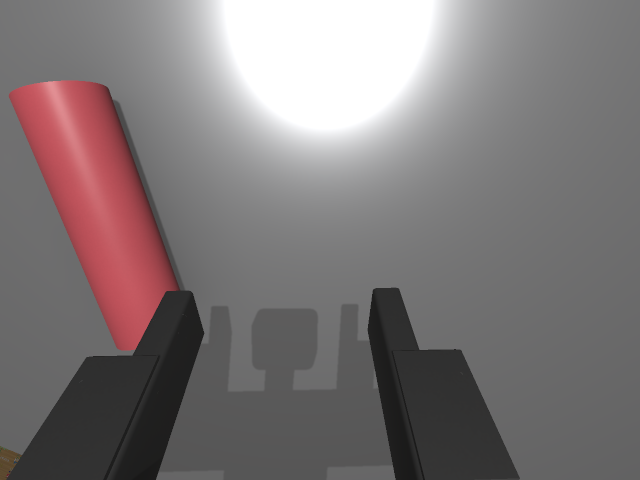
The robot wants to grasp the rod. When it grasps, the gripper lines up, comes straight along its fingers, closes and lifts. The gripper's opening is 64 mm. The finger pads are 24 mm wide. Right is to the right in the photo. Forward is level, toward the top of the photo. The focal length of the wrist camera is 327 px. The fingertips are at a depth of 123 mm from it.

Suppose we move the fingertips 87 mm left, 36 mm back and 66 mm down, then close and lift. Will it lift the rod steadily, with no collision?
Yes.
